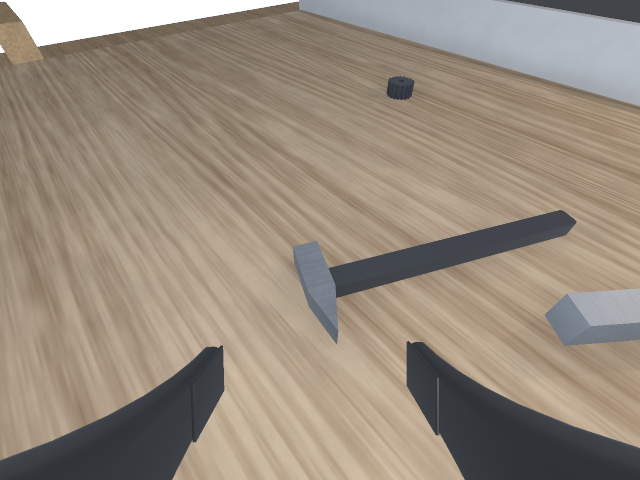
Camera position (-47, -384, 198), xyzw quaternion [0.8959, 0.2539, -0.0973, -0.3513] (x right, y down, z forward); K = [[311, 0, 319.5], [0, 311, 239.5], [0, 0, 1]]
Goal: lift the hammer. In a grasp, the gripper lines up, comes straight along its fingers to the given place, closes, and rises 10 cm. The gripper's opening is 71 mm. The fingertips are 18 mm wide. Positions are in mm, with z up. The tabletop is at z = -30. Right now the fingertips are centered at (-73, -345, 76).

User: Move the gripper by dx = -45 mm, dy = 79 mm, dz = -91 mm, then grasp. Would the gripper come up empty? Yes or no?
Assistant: No

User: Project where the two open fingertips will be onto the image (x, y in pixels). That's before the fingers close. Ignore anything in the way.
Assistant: (277, 296) and (365, 294)

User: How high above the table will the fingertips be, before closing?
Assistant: 14 mm

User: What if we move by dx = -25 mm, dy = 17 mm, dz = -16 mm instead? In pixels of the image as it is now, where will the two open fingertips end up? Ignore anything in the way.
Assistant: (217, 323) and (363, 320)

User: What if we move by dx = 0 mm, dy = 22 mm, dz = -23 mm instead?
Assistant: (266, 347) and (412, 344)
